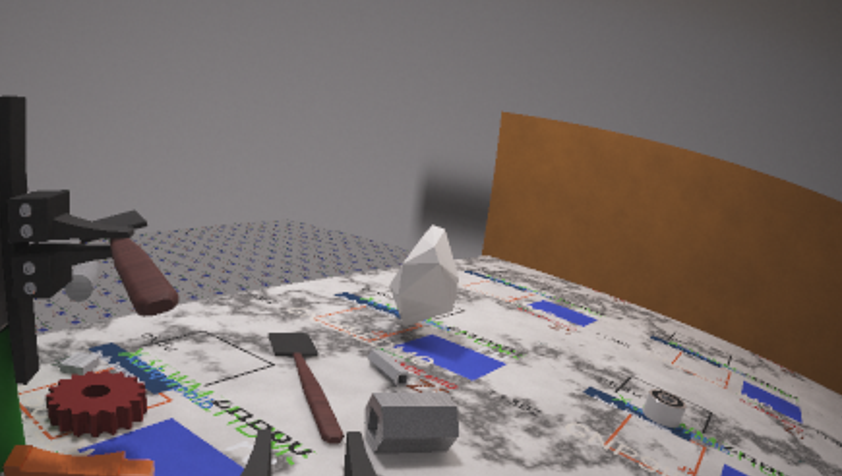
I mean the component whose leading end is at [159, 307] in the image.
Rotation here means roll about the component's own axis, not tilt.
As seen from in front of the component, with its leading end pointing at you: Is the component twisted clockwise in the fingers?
No

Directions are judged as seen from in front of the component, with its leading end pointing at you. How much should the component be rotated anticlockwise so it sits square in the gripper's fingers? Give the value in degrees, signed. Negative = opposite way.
-12.4

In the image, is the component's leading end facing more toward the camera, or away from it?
Toward
